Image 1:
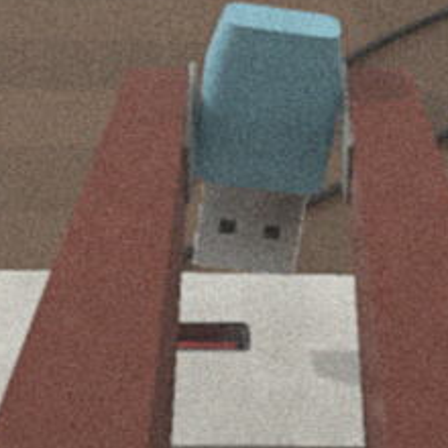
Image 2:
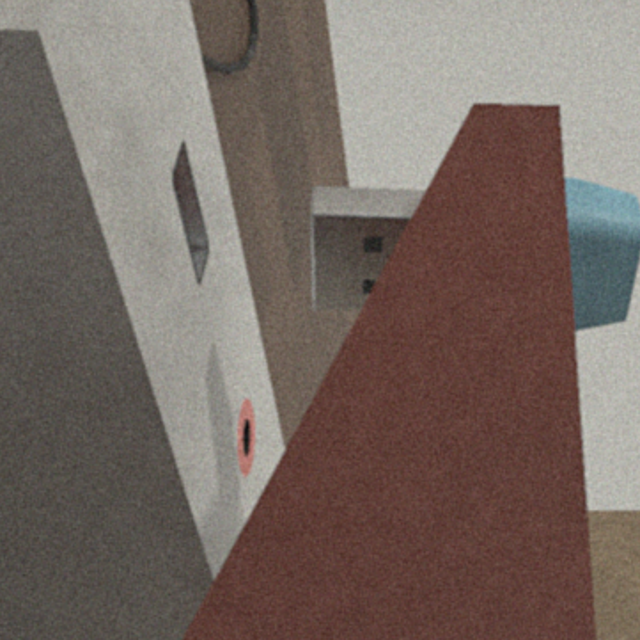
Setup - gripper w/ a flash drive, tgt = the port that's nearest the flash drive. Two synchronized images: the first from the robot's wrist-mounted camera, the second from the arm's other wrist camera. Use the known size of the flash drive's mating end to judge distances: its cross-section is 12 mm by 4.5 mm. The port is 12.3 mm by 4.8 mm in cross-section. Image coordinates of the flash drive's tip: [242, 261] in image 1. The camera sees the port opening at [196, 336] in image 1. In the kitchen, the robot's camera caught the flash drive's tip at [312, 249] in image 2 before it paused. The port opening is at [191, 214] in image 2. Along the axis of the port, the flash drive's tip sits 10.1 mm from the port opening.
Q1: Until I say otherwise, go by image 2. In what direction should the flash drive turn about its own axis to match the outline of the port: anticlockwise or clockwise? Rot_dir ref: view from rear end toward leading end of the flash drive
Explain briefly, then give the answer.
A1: Across its leading end, its midline runs from [311, 198] to [313, 296]
Matched to the port, that would run from [311, 200] to [313, 294]
So it's rolled about 3° clockwise
So: Anticlockwise
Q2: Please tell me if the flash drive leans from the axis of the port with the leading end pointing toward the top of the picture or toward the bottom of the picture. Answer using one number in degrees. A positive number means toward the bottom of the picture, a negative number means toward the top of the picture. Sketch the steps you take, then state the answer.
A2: Leading end at [312, 249]
30 mm back along its center line: [618, 259]
If it were straight, that would be at [623, 253]
The difference has a component of 6.2 px toward the bottom of the picture
At about 10.14 px/mm, that's 6.2 / 10.14 = 0.6 mm
Its rear end leans asin(0.6 / 30) = 1° that way, so its leading end points toward the top of the picture
So: -1
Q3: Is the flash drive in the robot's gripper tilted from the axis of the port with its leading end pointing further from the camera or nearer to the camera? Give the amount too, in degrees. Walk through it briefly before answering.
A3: If it were straight, the flash drive would be seen about 81° from end-on
It's seen about 88° from end-on
Its rear end leans 88 - 81 = 7° further from the camera, so its leading end points nearer to the camera
So: Nearer, 7°
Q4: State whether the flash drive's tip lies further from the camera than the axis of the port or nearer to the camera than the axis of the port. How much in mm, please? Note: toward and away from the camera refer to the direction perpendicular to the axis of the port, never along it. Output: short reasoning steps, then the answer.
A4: Image 2: leading end at [312, 249], port at [191, 214]
Image 1: leading end at [242, 261], port at [196, 336]
Let g be the gap along the axis, d the offset away from image 2's camera, and s the offset downward in image 2
s ≈ 3.0 mm
In image 2 it looks 11.0 mm out along the axis: 0.97 g + 0.25 d = 11.0
In image 1 it looks 5.3 mm across the axis (right is positive): 0.64 d + 0.77 s = 5.3
Solving: g = 10.1 mm, d = 4.7 mm
So: Further, 4.7 mm
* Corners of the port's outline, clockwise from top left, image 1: [146, 323], [245, 324], [247, 349], [145, 348]
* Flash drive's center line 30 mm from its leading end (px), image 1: [281, 29]
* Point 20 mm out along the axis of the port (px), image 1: [201, 198]
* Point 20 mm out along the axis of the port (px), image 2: [411, 218]
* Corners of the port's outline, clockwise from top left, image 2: [183, 144], [208, 248], [199, 282], [172, 178]
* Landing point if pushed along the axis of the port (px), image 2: [204, 247]
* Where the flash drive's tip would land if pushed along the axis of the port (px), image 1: [239, 329]
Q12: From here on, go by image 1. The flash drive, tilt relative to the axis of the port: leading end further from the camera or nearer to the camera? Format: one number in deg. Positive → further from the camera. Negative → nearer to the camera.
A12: -5
